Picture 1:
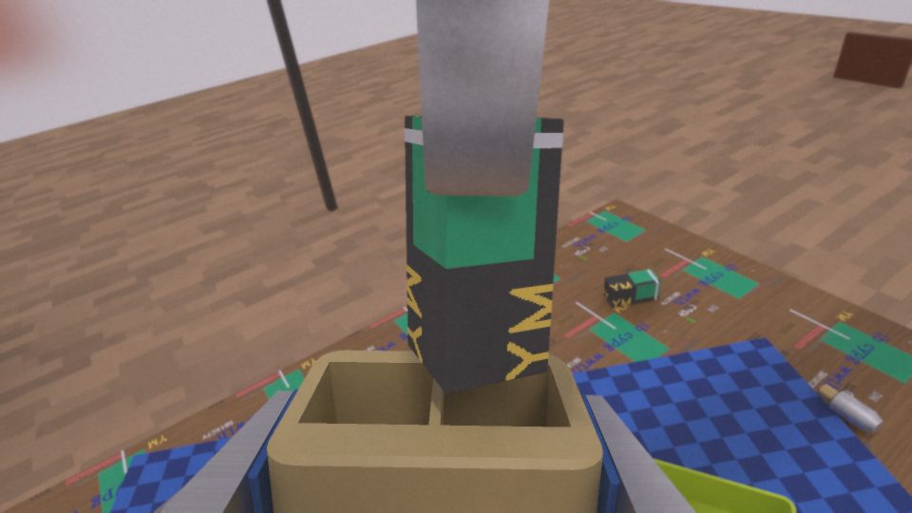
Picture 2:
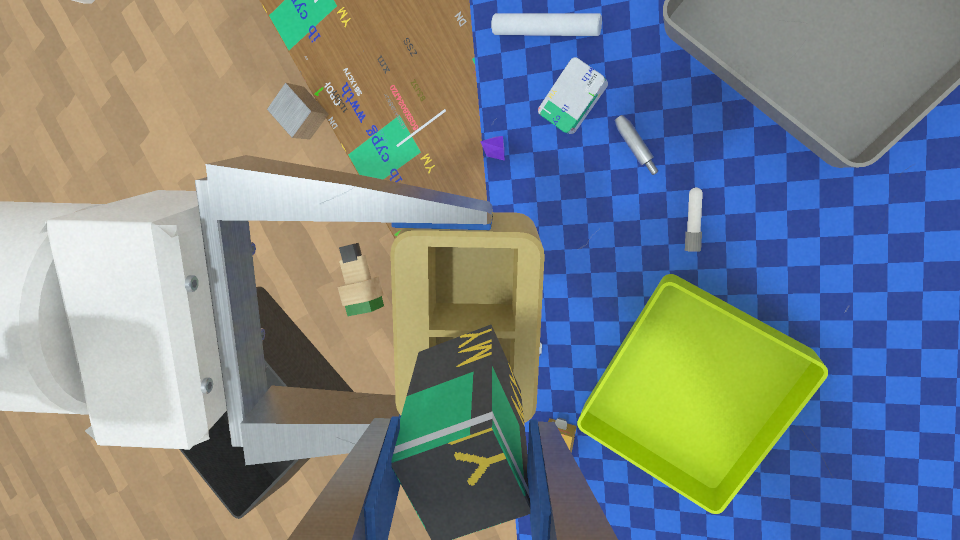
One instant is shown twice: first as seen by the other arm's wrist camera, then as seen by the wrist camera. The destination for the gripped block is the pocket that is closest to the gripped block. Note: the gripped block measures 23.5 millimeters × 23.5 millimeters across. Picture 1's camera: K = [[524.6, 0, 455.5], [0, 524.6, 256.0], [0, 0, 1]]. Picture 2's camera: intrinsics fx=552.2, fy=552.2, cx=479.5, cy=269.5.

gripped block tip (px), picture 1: [474, 358]
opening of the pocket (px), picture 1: [500, 391]
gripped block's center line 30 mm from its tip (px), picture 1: [477, 228]
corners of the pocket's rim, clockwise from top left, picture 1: [444, 363], [549, 365], [571, 427], [440, 425]
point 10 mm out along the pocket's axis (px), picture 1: [502, 352]
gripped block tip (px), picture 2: [470, 370]
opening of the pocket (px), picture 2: [471, 376]
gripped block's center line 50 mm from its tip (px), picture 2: [462, 480]
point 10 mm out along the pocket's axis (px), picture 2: [470, 392]
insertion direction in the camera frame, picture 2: [0.02, -0.30, 0.95]
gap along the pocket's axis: 8.4 mm
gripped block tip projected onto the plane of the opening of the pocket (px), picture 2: [471, 358]
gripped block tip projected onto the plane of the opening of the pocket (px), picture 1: [473, 391]
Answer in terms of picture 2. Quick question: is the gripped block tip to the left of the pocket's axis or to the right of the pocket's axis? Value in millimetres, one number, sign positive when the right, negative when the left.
-0.5
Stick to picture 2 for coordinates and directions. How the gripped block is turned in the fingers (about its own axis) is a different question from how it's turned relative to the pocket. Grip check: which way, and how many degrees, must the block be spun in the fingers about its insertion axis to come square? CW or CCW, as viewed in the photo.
CW 23.6°
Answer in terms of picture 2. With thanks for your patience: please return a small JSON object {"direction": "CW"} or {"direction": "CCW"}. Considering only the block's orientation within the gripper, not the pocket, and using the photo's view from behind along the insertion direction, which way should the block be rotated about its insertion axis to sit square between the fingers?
{"direction": "CW"}
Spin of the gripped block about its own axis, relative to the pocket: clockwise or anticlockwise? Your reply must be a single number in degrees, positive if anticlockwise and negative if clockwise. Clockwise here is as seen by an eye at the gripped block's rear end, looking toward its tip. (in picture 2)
23.6
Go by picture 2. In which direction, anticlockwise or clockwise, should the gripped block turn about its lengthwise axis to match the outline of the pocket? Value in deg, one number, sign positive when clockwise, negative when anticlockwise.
23.6
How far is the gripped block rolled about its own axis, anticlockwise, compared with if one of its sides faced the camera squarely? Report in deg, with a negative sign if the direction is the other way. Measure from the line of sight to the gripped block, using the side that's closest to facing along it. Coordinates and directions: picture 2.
26.6
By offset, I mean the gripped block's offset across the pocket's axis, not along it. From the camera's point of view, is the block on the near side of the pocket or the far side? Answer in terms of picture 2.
The near side.
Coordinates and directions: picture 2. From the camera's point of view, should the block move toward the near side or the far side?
Toward the far side.
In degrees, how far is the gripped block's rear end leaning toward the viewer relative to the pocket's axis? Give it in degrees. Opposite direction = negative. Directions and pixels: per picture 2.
0.0
